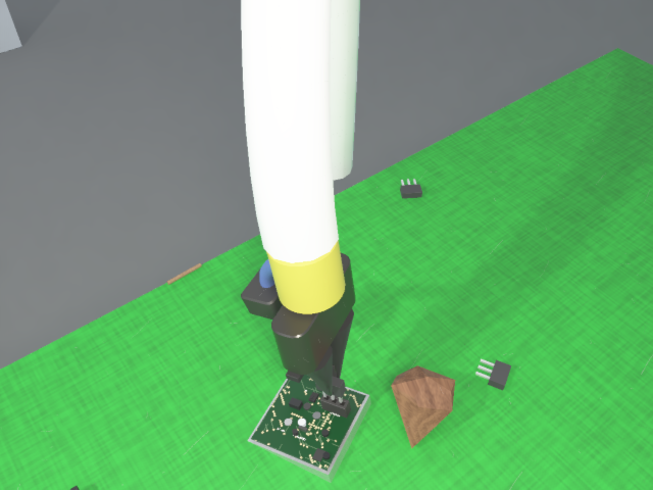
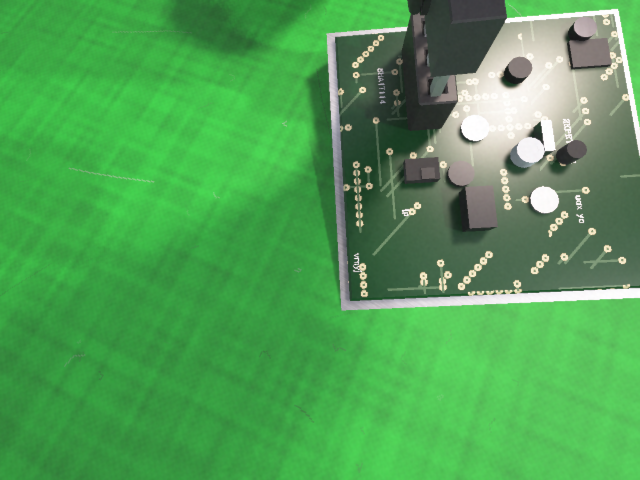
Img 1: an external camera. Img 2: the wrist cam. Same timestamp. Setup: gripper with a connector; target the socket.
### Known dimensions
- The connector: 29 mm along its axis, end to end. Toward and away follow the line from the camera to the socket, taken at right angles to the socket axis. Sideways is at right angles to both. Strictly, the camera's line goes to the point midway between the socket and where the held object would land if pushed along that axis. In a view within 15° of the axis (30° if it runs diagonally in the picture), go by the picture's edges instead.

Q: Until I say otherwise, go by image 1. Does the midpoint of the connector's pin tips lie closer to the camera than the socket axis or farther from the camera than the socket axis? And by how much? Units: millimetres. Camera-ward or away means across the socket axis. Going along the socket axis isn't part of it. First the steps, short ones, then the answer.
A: Image 1: tip at (333, 398), socket at (334, 400)
Image 2: tip at (432, 61), socket at (434, 55)
Let g be the gap along the axis, d the offset away from image 1's camera, and s the offset to the right in image 1
s ≈ -1.0 mm
In image 1 it looks 1.5 mm out along the axis: 0.56 g + 0.83 d = 1.5
In image 2 it looks -1.5 mm out along the axis: 0.59 g - 0.71 d + 0.38 s = -1.5
Solving: g = 0.2 mm, d = 1.7 mm
=> farther, 1.7 mm
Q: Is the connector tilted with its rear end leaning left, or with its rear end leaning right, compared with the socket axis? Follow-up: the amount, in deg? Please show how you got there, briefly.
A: Tip at (333, 398)
10 mm back along its center line: (331, 392)
If it were straight, that would be at (331, 392)
The difference has a component of 0.2 px right
At about 1.11 px/mm, that's 0.2 / 1.11 = 0.2 mm
Its rear end leans asin(0.2 / 10) = 1° that way, so its tip points left
=> right, 1 deg
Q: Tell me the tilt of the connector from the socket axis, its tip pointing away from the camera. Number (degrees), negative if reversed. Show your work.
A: Tip at (333, 398)
10 mm back along its center line: (331, 392)
If it were straight, that would be at (331, 392)
The difference has a component of 0.2 px farther from the camera
At about 0.94 px/mm, that's 0.2 / 0.94 = 0.2 mm
Its rear end leans asin(0.2 / 10) = 1° that way, so its tip points closer to the camera
=> -1
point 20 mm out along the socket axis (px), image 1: (331, 387)
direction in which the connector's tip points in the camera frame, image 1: [0.12, 0.74, 0.66]
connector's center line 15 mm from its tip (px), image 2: (448, 16)
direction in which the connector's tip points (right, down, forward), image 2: [0.08, 0.14, 0.99]
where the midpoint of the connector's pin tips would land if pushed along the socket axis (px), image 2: (431, 62)
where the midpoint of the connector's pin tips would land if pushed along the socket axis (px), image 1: (333, 398)
